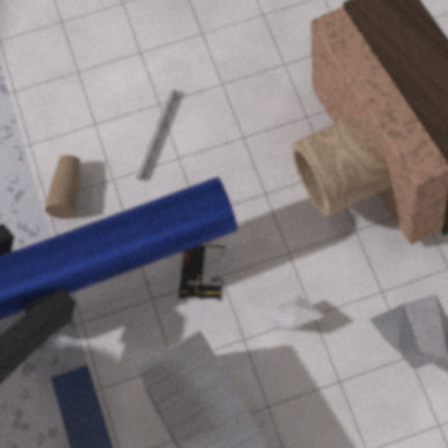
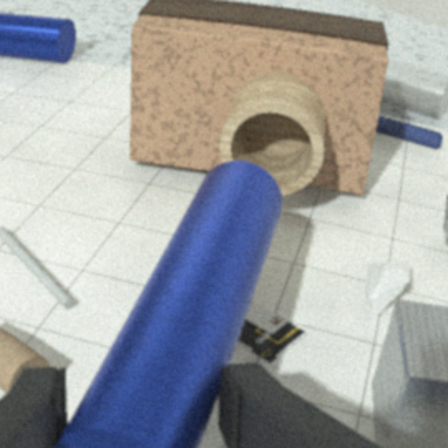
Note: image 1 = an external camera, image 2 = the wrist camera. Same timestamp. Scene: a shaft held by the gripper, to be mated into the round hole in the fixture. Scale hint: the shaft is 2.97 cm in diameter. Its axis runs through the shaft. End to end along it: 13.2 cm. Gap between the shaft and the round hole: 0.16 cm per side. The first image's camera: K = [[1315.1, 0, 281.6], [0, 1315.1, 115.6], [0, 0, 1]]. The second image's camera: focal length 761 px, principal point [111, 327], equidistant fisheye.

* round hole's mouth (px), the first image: [309, 179]
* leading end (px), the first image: [227, 203]
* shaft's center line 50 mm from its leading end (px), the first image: [133, 238]
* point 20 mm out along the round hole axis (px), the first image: [274, 196]
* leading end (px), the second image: [241, 199]
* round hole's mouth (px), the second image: [271, 150]
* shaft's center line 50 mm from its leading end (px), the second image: [207, 275]
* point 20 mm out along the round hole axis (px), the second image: [267, 172]
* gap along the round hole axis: 43 mm
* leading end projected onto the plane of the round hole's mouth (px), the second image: [253, 147]
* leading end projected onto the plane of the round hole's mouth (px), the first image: [302, 168]
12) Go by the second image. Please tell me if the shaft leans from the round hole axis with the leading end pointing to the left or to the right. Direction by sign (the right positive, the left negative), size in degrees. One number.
5
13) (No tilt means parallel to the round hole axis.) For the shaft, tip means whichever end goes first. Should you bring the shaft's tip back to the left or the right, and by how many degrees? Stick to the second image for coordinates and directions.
The left, 5°
